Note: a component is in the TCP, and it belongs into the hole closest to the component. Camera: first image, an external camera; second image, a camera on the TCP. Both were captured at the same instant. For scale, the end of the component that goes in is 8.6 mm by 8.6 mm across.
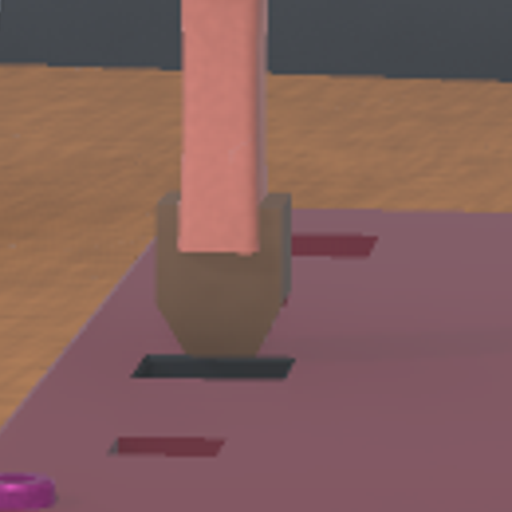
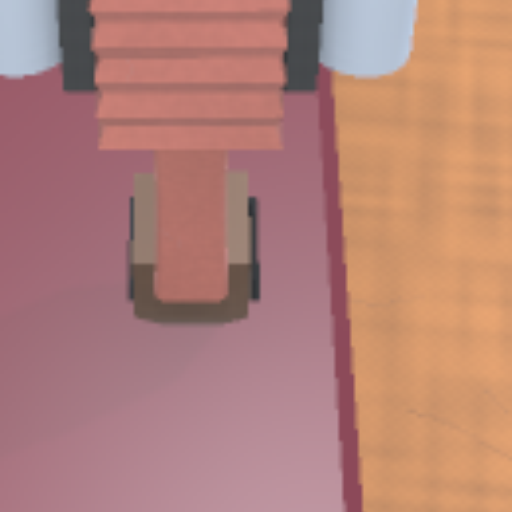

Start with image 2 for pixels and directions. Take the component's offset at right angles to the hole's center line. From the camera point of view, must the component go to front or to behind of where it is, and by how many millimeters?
To behind, 5.3 mm
